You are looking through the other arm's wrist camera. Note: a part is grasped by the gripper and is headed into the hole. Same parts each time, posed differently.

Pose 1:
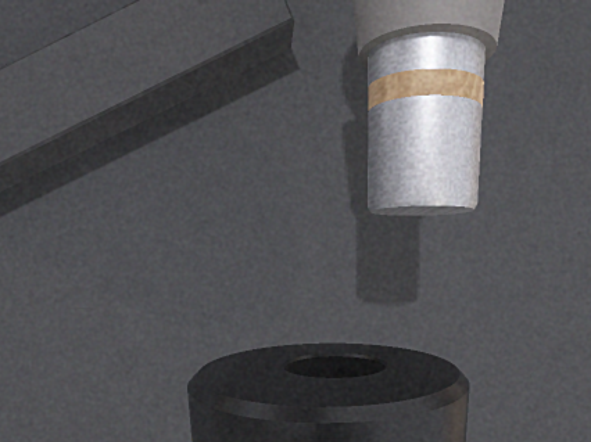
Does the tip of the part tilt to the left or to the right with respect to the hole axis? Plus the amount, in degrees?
0 deg
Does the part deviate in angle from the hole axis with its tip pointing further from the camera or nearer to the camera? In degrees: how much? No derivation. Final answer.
nearer, 4 deg
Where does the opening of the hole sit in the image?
(334, 364)
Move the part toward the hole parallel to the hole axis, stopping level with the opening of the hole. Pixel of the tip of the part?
(415, 366)
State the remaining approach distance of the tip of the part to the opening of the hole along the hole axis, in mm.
26 mm

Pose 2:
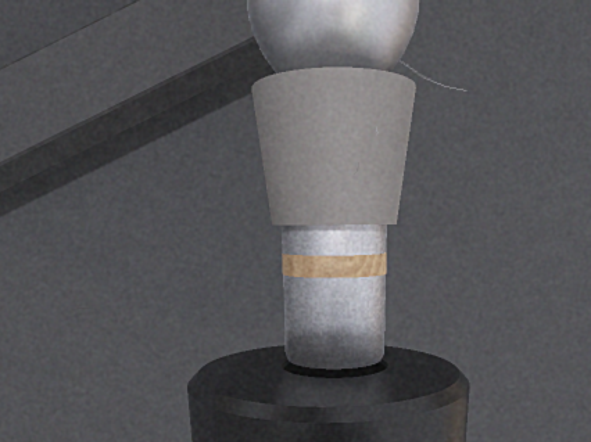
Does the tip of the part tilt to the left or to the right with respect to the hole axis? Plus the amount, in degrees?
0 deg
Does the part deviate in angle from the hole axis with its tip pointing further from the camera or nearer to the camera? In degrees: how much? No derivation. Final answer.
0 deg
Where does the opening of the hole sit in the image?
(334, 364)
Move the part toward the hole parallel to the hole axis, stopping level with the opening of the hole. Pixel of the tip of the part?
(334, 364)
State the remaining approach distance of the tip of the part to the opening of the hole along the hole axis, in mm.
1 mm

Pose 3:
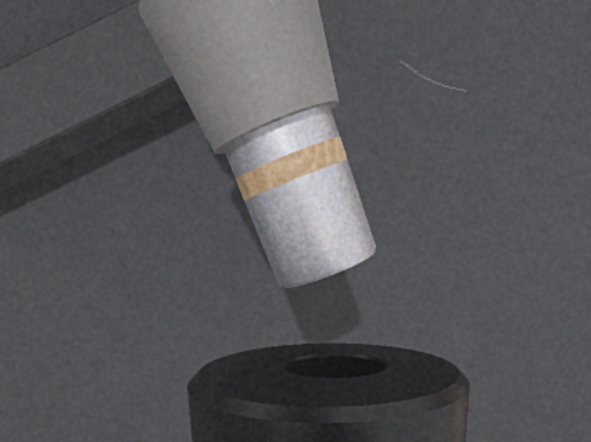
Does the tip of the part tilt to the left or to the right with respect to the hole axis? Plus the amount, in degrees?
right, 20 deg
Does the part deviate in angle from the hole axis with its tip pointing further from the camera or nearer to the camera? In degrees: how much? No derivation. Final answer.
further, 4 deg
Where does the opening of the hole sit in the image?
(334, 364)
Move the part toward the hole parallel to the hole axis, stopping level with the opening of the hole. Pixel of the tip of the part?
(328, 366)
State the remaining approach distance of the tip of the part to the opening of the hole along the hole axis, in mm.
17 mm

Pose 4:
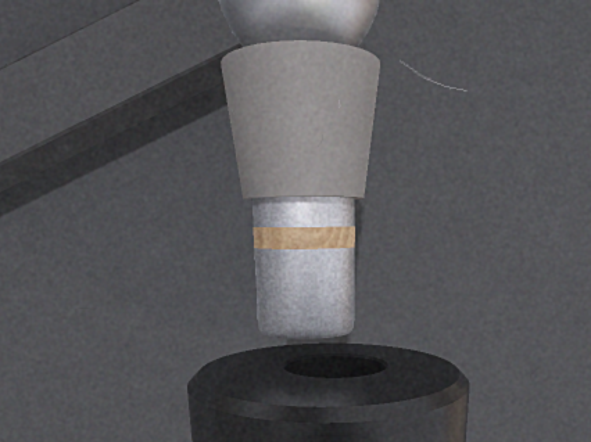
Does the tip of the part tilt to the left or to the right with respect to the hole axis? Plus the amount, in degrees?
0 deg
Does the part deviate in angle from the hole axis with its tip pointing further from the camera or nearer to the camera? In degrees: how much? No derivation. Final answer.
0 deg
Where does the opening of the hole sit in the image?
(334, 364)
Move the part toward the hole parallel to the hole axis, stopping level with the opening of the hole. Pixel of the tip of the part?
(306, 359)
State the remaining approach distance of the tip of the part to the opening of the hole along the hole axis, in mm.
5 mm

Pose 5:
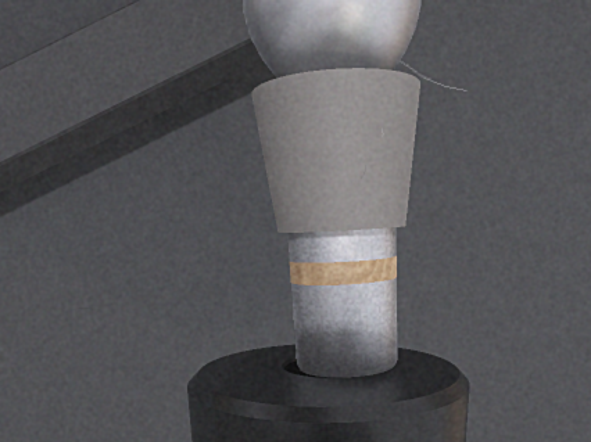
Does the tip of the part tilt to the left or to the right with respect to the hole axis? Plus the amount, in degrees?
right, 3 deg
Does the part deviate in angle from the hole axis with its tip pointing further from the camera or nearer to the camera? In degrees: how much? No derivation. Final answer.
0 deg
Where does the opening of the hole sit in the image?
(334, 364)
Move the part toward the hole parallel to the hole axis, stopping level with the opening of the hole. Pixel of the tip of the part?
(347, 368)
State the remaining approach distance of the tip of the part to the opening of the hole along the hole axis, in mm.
1 mm

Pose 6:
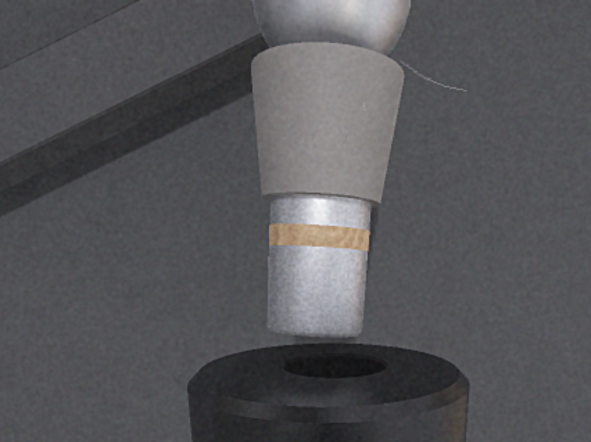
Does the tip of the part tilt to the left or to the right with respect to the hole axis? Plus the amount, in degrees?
left, 4 deg
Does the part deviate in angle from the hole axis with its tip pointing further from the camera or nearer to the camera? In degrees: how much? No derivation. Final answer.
nearer, 4 deg
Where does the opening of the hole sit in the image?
(334, 364)
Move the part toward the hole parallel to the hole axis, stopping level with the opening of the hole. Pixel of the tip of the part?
(314, 359)
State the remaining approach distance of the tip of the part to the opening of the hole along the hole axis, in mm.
5 mm

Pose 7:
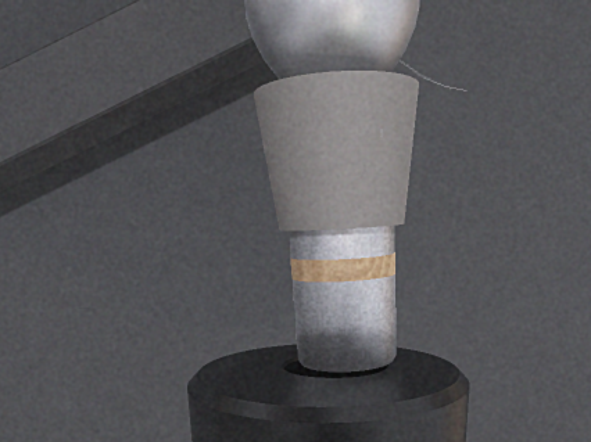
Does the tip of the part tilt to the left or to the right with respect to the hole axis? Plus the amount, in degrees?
right, 2 deg
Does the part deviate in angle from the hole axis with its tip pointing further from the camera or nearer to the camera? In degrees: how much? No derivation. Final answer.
further, 1 deg
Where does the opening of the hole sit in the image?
(334, 364)
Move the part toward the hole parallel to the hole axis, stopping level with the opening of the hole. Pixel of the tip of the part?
(347, 364)
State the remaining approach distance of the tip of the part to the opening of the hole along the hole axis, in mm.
1 mm

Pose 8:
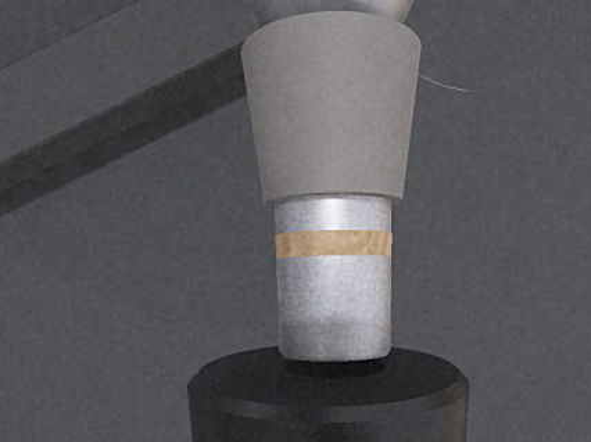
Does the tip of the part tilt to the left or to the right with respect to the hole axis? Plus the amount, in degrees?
right, 1 deg
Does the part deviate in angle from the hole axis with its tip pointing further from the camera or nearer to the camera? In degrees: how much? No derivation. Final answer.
nearer, 5 deg
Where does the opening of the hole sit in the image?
(334, 364)
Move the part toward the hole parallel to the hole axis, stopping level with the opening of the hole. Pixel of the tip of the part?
(335, 380)
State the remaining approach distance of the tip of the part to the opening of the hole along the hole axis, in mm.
4 mm
